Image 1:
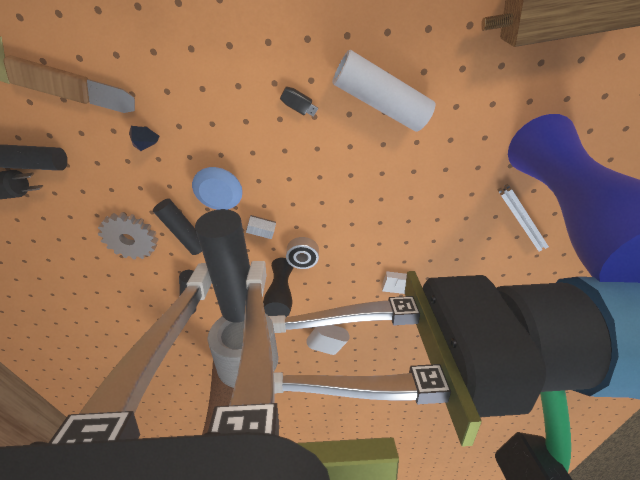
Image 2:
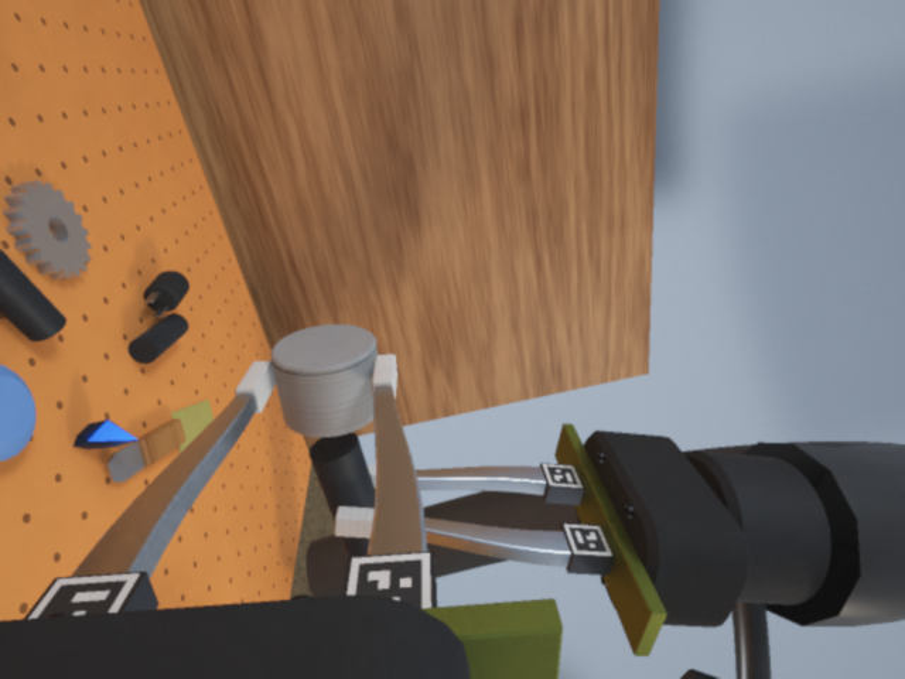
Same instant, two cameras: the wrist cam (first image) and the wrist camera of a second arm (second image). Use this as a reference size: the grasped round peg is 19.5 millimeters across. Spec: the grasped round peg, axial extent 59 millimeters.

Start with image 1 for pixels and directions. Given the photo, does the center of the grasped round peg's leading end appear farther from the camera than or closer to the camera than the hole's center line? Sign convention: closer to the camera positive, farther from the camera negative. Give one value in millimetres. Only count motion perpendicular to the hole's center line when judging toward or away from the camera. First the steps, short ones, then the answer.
Image 1: tip at [239, 307], hole at [240, 330]
Image 2: tip at [333, 445], hole at [333, 408]
Let g be the gap along the axis, d the offset away from image 1's camera, and s the offset to the right in image 1
s ≈ 2.1 mm
In image 1 it looks 12.2 mm out along the axis: 0.71 g + 0.7 d = 12.2
In image 2 it looks 14.0 mm out along the axis: 0.85 g - 0.26 d + 0.46 s = 14.0
Solving: g = 15.8 mm, d = 1.4 mm
Answer: -1.4

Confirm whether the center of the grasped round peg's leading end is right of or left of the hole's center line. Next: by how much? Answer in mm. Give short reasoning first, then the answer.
Tip at [239, 307], hole at [240, 330]
Gap along the axis ≈ 15.9 mm
Pushed straight in, it lands at [244, 328]
Its miss has a component of 3.8 px right
Scale that way ≈ 1.85 px/mm
Offset = 3.8 / 1.85 = 2.1 mm
Answer: right, 2.1 mm

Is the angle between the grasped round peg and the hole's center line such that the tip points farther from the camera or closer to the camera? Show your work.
Tip at [239, 307]
50 mm back along its center line: [222, 238]
If it were straight, that would be at [221, 227]
The difference has a component of 9.0 px closer to the camera
At about 1.09 px/mm, that's 9.0 / 1.09 = 8.3 mm
Its tail end leans asin(8.3 / 50) = 10° that way, so its tip points farther from the camera
Answer: farther
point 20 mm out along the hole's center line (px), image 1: [234, 304]
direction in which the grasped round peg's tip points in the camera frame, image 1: [0.00, 0.74, 0.67]
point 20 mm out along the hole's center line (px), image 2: [340, 451]
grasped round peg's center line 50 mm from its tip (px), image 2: [367, 540]
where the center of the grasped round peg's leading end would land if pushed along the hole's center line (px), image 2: [328, 411]
